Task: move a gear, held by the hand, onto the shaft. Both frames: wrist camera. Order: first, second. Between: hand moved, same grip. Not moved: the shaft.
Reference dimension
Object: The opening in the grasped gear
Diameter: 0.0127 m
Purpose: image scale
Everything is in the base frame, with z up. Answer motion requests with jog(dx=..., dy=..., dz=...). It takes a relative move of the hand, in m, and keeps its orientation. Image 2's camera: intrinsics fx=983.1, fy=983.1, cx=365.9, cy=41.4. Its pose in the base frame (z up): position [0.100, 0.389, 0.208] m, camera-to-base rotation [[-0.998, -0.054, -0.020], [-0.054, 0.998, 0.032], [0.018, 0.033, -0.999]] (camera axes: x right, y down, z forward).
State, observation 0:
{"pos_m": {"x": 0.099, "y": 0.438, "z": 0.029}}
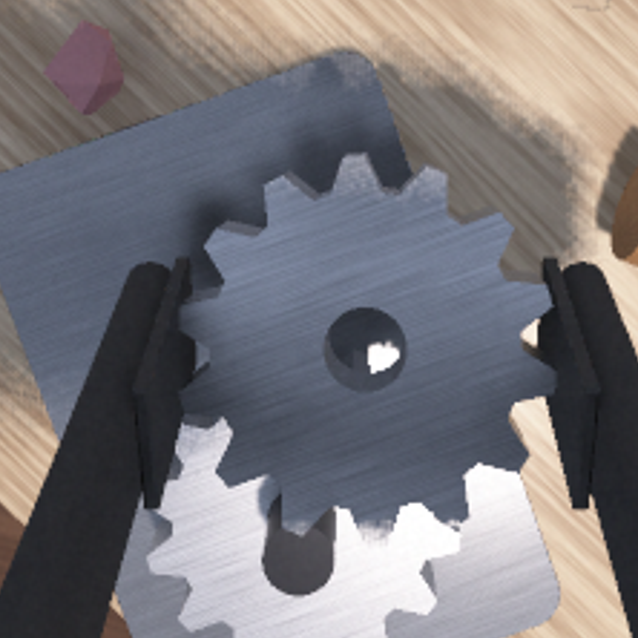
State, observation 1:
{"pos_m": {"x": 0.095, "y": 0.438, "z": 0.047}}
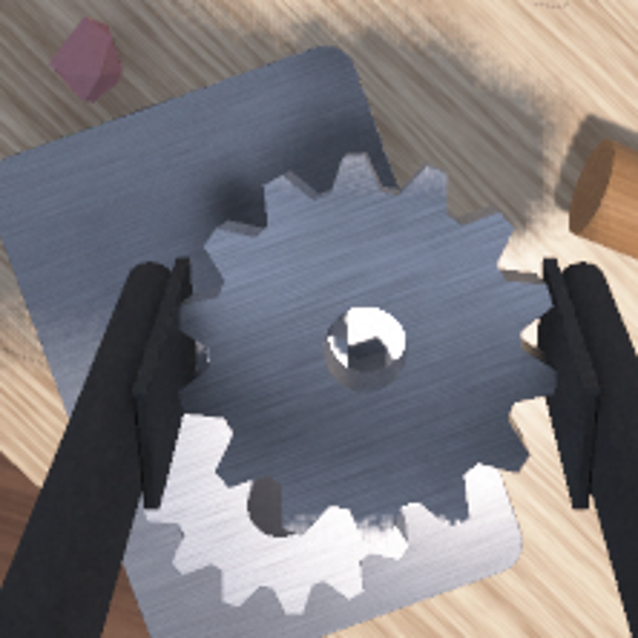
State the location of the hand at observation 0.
{"x": 0.099, "y": 0.438, "z": 0.029}
